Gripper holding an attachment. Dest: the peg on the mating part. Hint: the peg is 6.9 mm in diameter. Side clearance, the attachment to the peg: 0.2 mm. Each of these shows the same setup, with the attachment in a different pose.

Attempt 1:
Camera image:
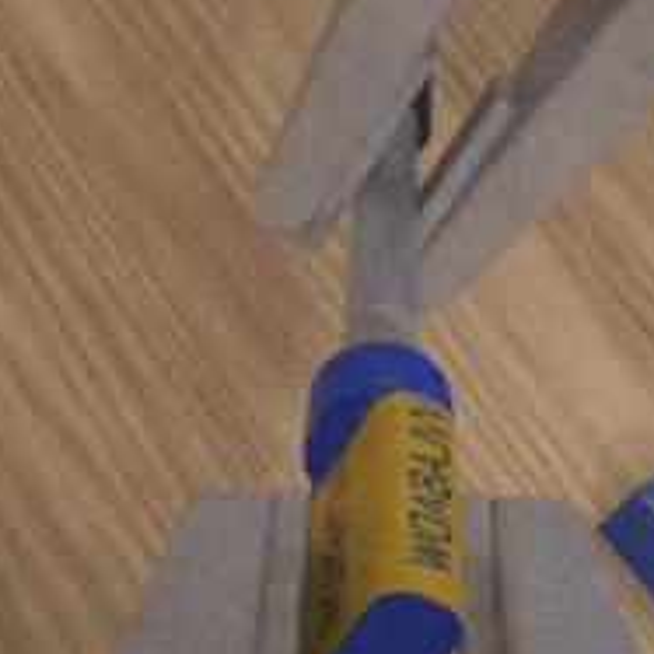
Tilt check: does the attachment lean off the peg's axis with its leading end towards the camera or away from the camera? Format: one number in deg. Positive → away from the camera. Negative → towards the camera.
0
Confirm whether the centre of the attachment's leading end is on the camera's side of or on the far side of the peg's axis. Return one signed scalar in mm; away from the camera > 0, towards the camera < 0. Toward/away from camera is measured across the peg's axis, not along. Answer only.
0
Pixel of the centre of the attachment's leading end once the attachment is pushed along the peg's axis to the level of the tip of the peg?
[381, 339]
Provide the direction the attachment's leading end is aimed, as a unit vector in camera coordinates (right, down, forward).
[0.02, -0.63, 0.78]

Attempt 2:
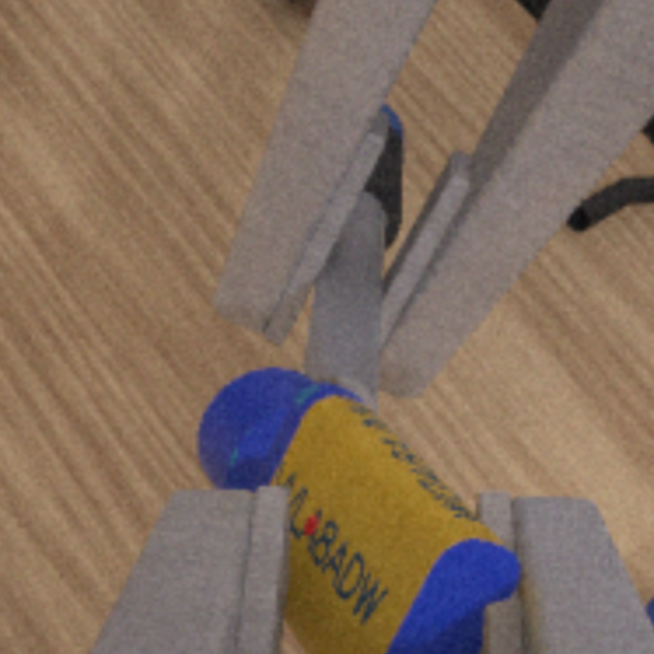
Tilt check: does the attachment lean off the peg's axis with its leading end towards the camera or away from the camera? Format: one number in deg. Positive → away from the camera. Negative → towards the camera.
5
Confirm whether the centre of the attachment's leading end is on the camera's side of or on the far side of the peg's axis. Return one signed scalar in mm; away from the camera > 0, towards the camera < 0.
1
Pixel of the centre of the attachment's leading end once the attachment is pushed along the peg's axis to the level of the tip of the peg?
[269, 414]
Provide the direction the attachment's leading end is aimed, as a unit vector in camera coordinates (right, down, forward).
[-0.38, -0.49, 0.79]

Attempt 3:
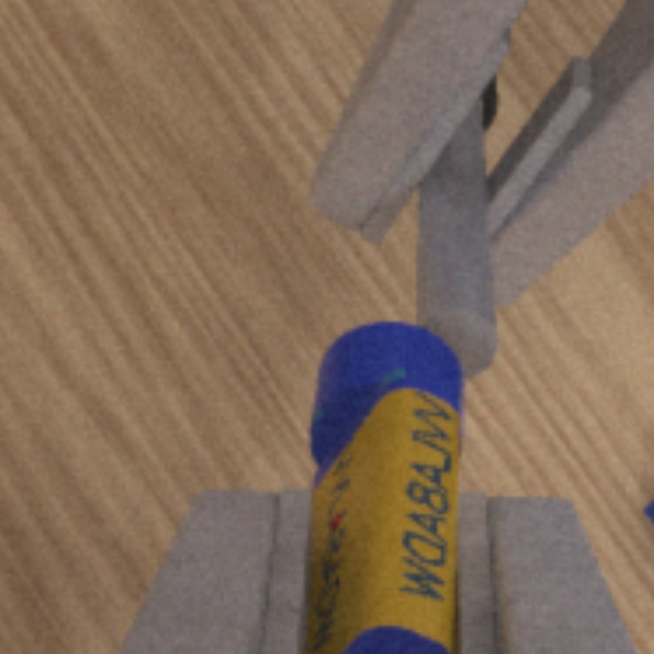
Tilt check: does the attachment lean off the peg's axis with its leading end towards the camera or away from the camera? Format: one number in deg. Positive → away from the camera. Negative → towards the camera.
-5
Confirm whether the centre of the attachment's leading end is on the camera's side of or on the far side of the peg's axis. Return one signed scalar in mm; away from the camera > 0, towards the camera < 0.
1
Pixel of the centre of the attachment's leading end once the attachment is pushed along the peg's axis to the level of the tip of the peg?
[392, 352]
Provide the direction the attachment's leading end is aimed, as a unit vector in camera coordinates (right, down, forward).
[0.07, -0.72, 0.69]

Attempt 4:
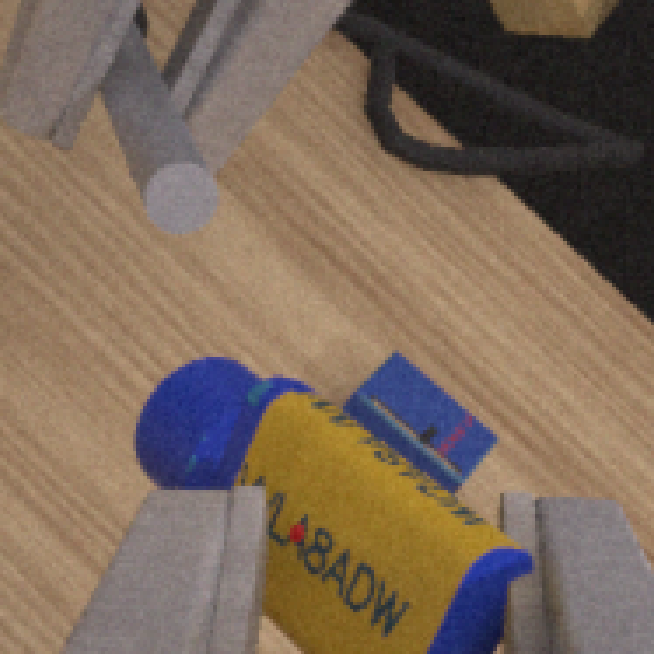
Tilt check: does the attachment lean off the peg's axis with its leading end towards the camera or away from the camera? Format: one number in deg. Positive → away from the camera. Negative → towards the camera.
-6
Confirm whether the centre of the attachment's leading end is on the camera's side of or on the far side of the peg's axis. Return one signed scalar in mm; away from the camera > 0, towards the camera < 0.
6
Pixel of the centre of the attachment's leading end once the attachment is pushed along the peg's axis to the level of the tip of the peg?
[146, 281]
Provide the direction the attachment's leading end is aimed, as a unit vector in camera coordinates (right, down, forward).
[-0.58, -0.51, 0.63]

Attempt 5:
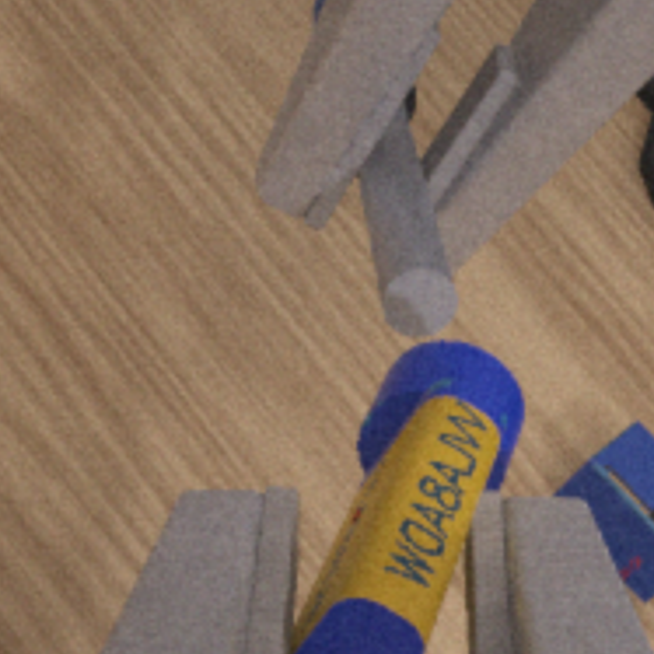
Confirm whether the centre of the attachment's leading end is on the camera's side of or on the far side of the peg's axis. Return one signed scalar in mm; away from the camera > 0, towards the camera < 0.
1
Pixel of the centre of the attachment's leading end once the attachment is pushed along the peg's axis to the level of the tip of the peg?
[431, 310]
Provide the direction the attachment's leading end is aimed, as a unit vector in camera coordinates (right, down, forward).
[0.26, -0.63, 0.73]

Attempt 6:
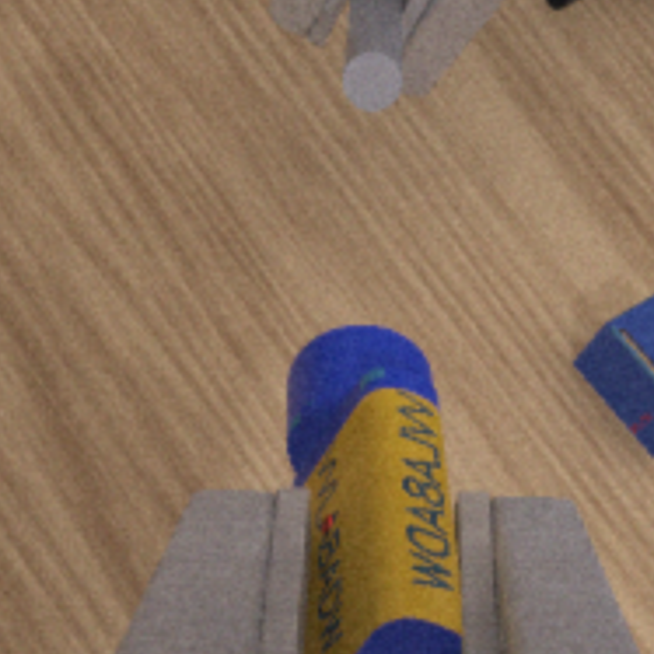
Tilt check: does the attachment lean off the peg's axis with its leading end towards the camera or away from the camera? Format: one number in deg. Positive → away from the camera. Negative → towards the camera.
-5
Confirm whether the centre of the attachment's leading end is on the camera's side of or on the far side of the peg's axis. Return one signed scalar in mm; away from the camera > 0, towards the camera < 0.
1
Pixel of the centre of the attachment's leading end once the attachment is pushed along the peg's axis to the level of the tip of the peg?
[373, 94]
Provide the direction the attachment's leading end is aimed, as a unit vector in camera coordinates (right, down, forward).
[-0.04, -0.70, 0.71]

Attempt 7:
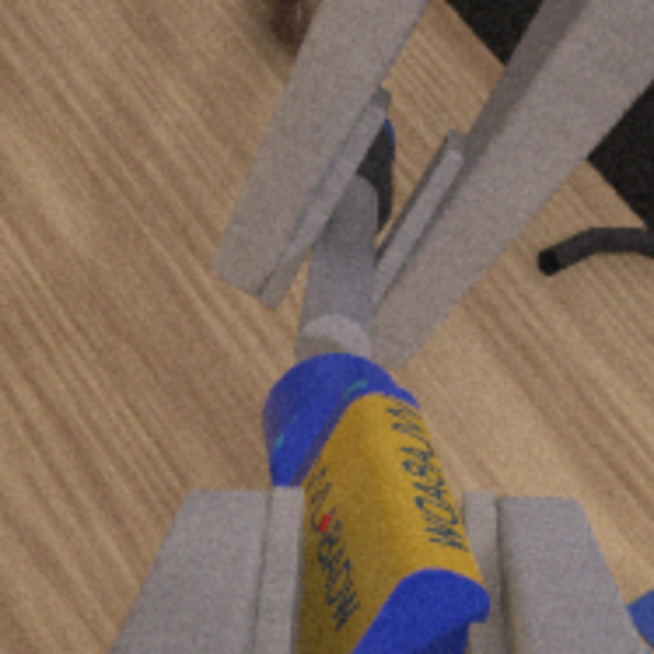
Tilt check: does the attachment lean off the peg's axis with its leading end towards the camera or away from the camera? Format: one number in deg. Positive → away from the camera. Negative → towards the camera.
-4
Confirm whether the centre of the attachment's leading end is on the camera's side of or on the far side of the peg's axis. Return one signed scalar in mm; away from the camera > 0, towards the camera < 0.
1
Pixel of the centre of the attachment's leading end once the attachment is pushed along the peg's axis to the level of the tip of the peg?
[338, 367]
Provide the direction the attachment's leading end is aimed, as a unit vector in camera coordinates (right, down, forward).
[-0.14, -0.57, 0.81]

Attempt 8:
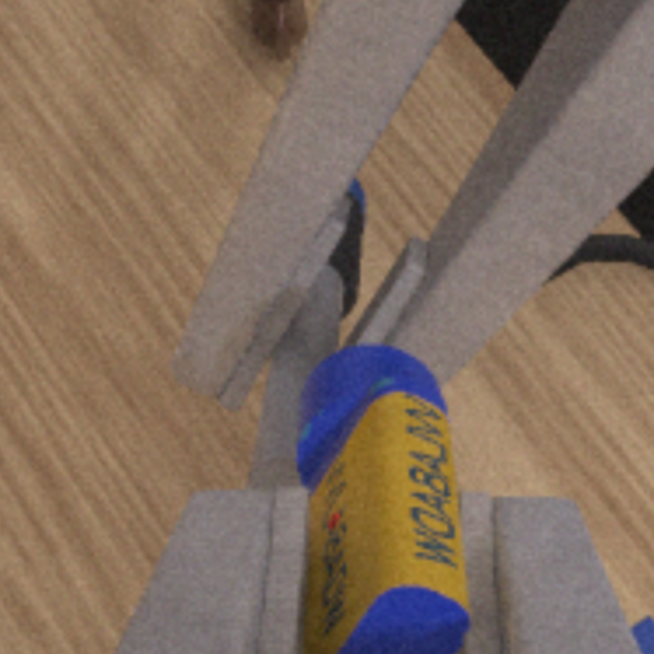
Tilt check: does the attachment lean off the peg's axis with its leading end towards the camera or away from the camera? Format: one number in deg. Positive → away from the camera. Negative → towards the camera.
-5
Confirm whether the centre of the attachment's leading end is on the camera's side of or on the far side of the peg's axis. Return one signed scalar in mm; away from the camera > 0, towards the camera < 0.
-10
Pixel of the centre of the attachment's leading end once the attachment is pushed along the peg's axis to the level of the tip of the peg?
[371, 396]
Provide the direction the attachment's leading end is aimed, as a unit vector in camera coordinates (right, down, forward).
[-0.01, -0.61, 0.79]
